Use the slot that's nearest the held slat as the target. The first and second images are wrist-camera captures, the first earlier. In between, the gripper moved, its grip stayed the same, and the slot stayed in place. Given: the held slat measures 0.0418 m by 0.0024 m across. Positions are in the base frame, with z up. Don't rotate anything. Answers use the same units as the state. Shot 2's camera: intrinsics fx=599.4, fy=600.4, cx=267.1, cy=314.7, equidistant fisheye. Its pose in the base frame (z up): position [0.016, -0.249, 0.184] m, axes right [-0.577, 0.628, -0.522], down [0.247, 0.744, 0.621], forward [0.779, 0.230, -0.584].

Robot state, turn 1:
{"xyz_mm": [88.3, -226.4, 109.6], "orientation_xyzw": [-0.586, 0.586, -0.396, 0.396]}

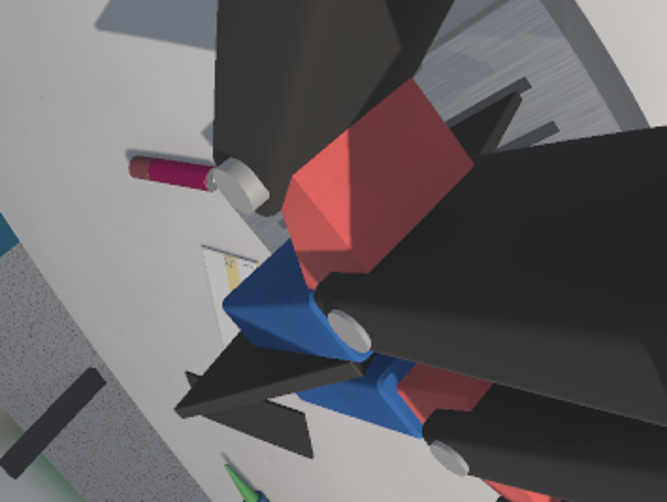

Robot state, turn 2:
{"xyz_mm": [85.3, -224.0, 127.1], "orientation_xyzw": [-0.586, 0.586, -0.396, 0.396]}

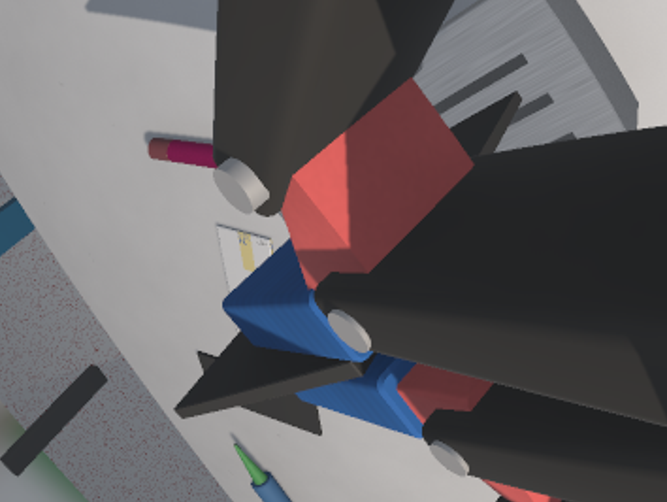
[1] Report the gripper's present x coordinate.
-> 85.3

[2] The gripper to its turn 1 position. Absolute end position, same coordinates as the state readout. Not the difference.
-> [88.3, -226.4, 109.6]

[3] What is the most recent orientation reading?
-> [-0.586, 0.586, -0.396, 0.396]
